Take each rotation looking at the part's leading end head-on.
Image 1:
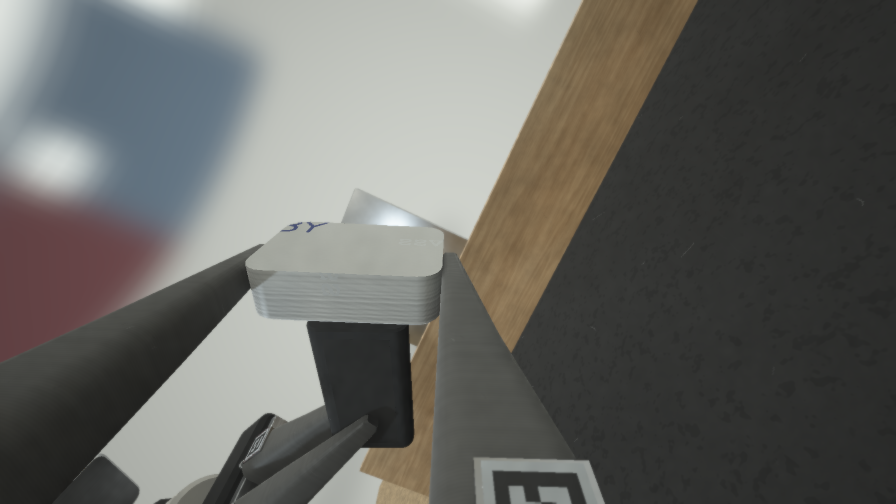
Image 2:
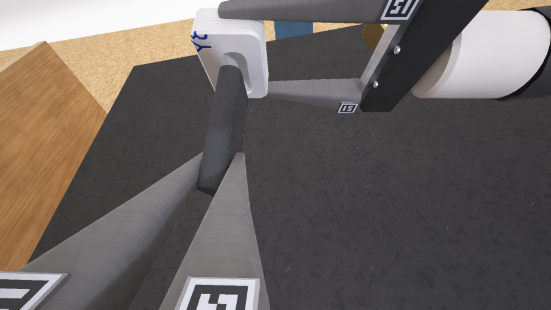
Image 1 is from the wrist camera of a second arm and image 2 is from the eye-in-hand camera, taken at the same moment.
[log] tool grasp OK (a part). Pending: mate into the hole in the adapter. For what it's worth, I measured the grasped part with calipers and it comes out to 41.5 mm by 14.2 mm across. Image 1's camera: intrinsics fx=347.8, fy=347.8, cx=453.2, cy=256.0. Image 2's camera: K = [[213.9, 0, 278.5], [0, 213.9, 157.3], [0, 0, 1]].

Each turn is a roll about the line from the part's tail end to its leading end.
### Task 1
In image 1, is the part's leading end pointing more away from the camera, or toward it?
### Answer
Toward
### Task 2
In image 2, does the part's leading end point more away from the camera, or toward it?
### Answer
Away
